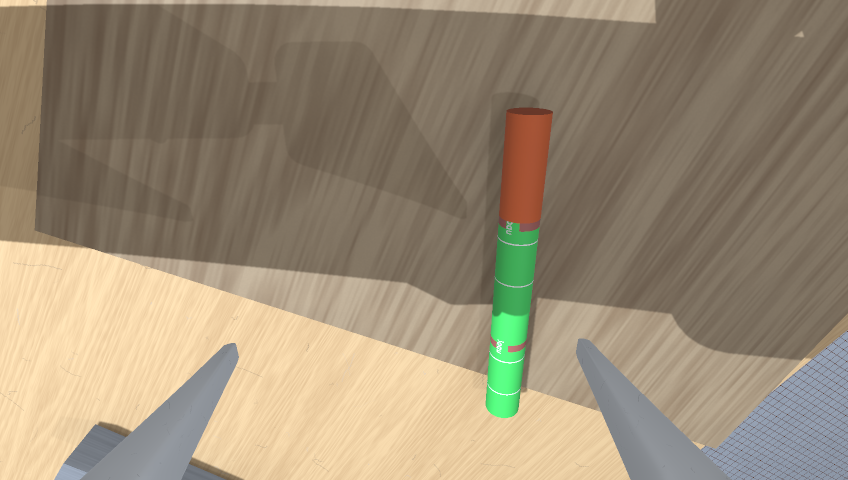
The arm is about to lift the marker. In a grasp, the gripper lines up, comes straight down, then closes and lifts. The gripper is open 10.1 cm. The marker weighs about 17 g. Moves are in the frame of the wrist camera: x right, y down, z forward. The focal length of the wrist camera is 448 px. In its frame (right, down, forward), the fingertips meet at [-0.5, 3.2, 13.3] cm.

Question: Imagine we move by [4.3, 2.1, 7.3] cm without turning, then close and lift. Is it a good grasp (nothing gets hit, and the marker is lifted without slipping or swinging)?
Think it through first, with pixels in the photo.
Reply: Open fingertips: [397, 356] and [616, 353]
Their height above the table: 0.8 cm
Way in: clear.
The fingers overlap it by 0.8 cm from their tips.
Width at the pads: 1.5 cm
Once gripped, the pads press on it about 5° from head-on.
Weight: about 17 g
Center of mass: [513, 280], 3.9 cm horizontally from the middle of where it's gripped
The pads can hold that.
Answer: Yes
